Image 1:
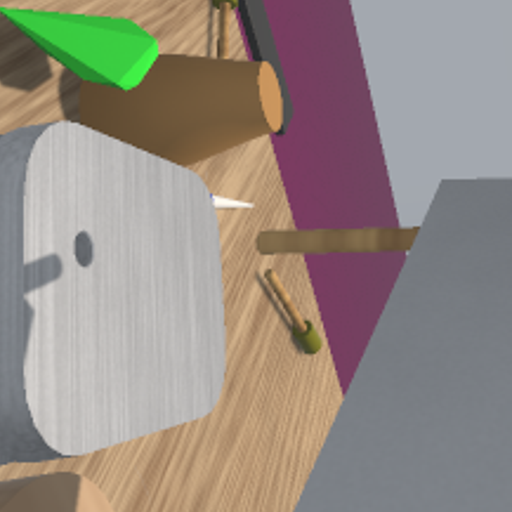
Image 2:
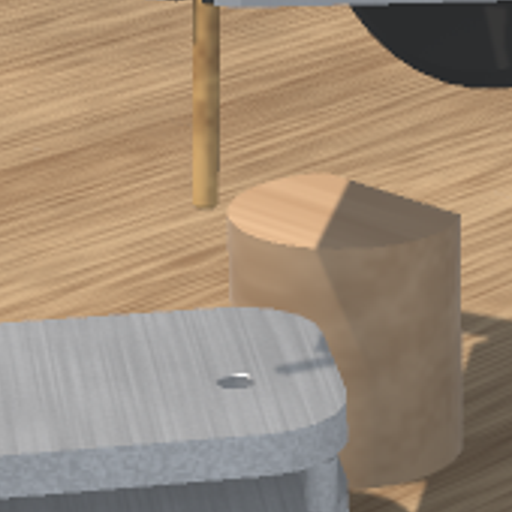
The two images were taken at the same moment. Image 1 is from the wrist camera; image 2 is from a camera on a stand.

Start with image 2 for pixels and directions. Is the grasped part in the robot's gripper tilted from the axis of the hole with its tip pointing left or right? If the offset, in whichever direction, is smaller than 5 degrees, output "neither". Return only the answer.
neither
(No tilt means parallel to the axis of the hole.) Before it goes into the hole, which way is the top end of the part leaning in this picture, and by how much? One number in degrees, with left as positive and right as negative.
-2°
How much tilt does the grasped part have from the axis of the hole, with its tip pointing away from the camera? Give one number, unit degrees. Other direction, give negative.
-8
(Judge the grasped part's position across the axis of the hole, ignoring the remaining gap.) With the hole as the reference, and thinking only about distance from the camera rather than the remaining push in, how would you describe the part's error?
Further from the camera than the target
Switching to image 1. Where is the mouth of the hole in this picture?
(84, 249)
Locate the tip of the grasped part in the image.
(259, 242)
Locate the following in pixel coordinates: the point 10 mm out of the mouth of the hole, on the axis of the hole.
(143, 240)
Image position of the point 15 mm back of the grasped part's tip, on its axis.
(344, 240)
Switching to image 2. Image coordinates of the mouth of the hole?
(236, 381)
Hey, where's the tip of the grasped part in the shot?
(205, 207)
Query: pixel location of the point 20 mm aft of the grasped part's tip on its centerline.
(206, 80)
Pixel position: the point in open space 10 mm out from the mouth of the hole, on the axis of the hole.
(234, 322)
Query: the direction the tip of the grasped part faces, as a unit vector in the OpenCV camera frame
[-0.05, 0.98, 0.21]
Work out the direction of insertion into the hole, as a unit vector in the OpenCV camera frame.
[-0.04, 0.94, 0.35]
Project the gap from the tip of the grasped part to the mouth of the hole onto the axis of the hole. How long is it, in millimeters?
28.2 mm
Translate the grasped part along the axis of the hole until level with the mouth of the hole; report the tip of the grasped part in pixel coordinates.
(210, 376)
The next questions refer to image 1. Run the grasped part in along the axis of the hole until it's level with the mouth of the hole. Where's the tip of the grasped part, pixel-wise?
(96, 267)
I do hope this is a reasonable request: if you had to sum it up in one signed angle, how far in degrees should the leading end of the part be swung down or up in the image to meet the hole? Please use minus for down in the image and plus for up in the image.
-7°
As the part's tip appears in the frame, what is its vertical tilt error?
Tip tilted up
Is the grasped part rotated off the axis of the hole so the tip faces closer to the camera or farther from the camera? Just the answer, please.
Farther
